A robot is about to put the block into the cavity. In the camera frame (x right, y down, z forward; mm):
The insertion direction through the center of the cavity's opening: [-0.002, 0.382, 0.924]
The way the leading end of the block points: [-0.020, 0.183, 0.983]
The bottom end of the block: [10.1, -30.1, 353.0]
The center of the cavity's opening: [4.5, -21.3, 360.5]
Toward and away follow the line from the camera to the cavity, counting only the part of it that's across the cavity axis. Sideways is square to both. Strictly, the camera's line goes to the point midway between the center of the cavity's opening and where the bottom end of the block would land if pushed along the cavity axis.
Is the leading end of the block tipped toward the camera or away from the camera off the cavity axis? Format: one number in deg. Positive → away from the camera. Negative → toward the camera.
12
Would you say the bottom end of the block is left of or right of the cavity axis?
Right
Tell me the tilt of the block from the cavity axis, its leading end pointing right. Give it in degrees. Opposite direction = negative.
-2
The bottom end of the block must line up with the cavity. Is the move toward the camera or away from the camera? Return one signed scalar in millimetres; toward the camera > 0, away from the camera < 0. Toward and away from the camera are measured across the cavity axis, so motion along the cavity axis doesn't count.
5.5
